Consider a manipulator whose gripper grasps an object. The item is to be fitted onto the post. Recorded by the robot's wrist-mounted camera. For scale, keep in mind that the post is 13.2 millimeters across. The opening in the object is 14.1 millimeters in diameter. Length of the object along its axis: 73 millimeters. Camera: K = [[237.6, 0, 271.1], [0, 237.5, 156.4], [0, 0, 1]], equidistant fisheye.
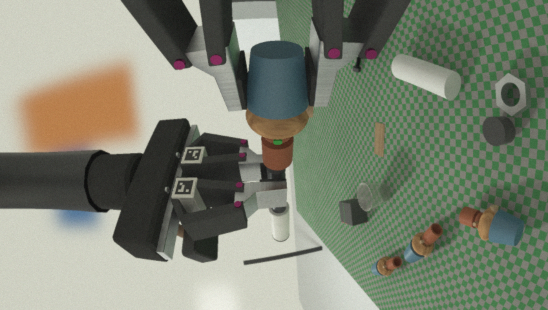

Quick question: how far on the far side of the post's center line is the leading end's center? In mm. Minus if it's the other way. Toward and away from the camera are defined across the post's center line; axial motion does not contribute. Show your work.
Leading end at (277, 159), post at (275, 166)
Gap along the axis ≈ 14.7 mm
Pushed straight on, it lands at (278, 173)
Its miss has a component of 6.9 px nearer to the camera
Scale that way ≈ 1.12 px/mm
Offset = 6.9 / 1.12 = 6.2 mm
Final answer: -6.2

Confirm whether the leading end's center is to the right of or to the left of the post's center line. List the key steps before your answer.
Leading end at (277, 159), post at (275, 166)
Gap along the axis ≈ 14.7 mm
Pushed straight on, it lands at (278, 173)
Its miss has a component of 2.1 px to the right
Scale that way ≈ 1.45 px/mm
Offset = 2.1 / 1.45 = 1.4 mm
Final answer: right
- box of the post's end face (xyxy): [266, 159, 285, 174]
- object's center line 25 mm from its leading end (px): (277, 129)
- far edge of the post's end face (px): (275, 159)
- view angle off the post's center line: 40°
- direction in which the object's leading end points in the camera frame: [0.02, 0.68, 0.74]
